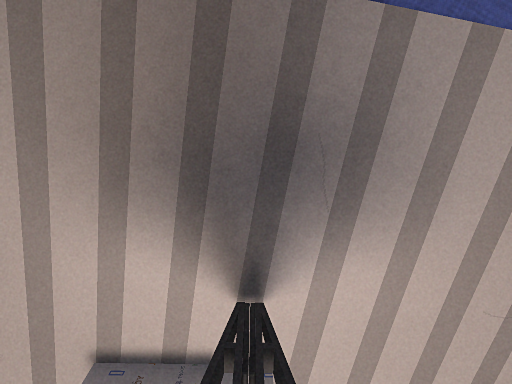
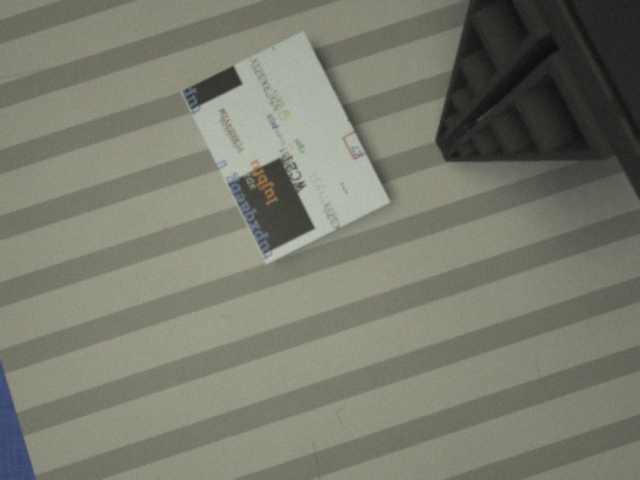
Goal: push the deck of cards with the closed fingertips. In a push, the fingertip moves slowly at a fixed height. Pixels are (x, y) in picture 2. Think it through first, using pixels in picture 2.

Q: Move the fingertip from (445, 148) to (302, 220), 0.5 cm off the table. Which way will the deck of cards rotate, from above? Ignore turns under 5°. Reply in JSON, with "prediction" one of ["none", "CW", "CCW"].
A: Center of mass: (286, 151)
Looking along the push, its line passes 3.0 cm left of the center of mass.
Pushing on the left turns it clockwise.
Answer: {"prediction": "CW"}
